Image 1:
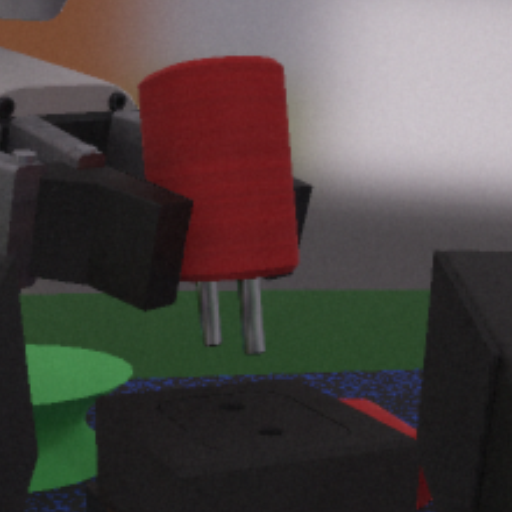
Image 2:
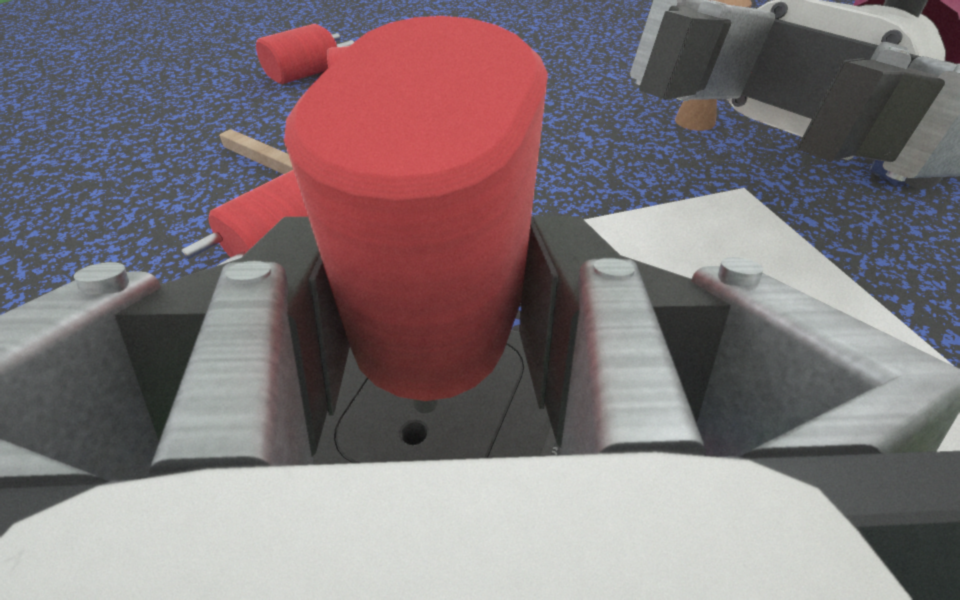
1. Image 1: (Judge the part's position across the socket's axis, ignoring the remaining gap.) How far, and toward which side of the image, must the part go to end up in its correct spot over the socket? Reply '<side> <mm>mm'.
right 4.0mm

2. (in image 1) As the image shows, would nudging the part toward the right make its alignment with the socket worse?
No

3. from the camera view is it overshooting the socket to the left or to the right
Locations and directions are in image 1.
to the left

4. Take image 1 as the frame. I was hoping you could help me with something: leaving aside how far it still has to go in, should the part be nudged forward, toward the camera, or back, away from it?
back

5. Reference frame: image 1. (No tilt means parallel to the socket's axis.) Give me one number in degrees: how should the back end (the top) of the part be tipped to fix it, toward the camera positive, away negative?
+4°

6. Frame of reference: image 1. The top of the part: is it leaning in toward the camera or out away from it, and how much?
Out away from the camera, 4 degrees

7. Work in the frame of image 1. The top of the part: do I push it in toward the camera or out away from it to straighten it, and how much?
In toward the camera, 4 degrees

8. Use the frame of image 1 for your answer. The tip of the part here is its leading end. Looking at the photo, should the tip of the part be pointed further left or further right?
It should be pointed further left.

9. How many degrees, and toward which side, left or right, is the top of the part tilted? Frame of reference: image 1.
7 degrees, left

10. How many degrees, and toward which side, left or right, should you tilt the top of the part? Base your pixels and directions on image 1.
7 degrees, right
